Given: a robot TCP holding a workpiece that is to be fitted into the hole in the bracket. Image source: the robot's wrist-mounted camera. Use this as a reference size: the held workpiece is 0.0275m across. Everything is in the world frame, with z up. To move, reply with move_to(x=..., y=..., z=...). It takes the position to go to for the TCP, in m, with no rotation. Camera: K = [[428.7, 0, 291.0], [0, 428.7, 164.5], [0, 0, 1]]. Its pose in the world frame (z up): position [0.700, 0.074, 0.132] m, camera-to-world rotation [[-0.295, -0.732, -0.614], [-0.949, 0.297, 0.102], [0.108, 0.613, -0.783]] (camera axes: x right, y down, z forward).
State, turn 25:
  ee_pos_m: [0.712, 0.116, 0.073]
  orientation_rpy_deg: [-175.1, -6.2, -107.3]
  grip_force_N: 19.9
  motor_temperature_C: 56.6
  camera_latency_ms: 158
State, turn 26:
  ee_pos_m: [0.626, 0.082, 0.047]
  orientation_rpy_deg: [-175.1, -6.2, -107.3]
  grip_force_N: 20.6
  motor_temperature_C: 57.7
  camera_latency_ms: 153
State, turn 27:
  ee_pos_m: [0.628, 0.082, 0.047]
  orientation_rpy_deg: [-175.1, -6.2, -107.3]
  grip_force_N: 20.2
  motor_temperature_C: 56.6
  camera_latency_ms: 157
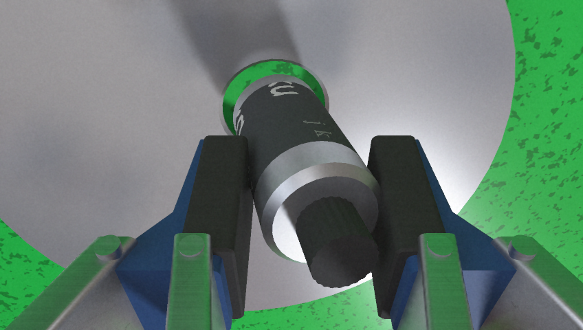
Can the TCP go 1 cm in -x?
move_to(x=0.618, y=0.082, z=0.047)

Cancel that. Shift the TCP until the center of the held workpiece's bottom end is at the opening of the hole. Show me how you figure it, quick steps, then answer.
Now at [0.628, 0.082, 0.047]
Move by [-0.002, 0.000, -0.005]
x: 0.628 - 0.002 = 0.626
y: 0.082 + 0.000 = 0.082
z: 0.047 - 0.005 = 0.042
Answer: move_to(x=0.626, y=0.082, z=0.042)
